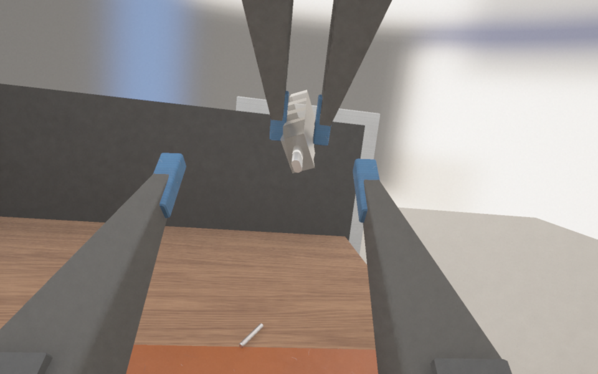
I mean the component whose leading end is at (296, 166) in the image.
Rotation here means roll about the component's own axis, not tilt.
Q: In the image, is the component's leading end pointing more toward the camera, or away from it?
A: Toward
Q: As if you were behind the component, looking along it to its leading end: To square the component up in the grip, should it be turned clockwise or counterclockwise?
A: Counterclockwise
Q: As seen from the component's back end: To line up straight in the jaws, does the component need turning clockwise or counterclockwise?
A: Counterclockwise
